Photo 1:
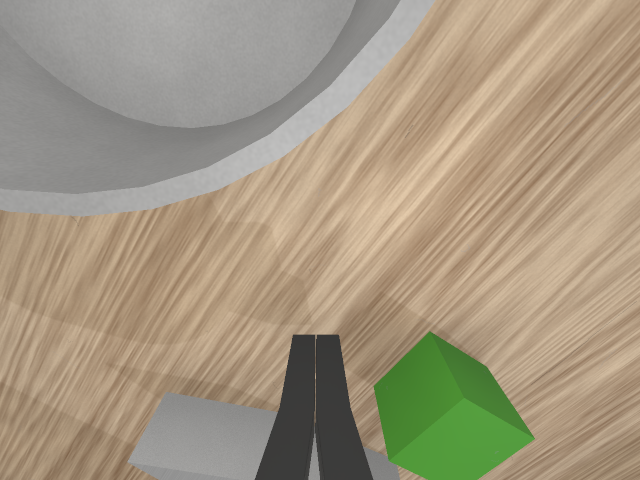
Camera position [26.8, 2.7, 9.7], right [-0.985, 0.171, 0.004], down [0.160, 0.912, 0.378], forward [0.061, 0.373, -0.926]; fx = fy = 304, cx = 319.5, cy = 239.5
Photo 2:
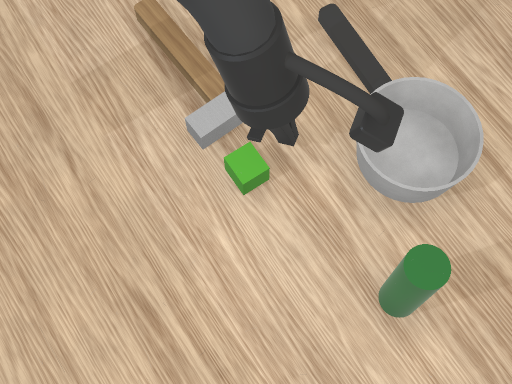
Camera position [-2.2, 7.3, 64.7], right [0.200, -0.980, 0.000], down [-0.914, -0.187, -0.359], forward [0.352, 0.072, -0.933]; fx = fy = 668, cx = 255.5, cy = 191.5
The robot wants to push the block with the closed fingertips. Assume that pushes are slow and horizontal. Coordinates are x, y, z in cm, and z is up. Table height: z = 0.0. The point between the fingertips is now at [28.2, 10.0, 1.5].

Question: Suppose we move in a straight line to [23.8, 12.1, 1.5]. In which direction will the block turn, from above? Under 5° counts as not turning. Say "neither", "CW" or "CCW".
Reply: CW

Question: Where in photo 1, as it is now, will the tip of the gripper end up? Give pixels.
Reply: [445, 378]

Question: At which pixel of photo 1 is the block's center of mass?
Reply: [443, 408]
